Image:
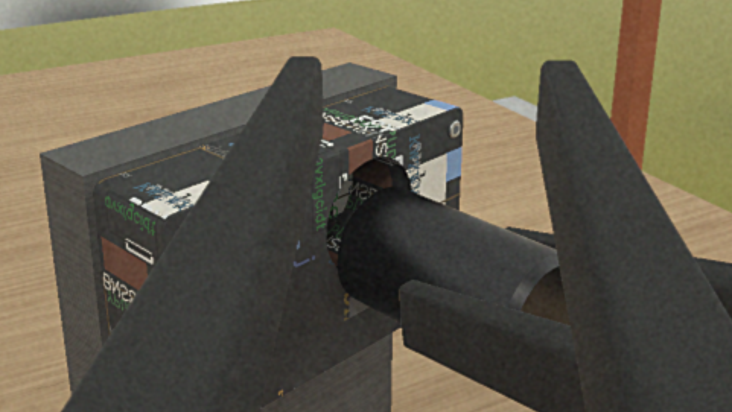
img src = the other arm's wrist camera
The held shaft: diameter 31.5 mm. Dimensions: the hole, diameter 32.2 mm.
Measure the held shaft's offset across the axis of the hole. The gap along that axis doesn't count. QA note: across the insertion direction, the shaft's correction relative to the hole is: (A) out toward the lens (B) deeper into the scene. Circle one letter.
A
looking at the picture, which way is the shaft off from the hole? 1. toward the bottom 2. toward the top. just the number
1
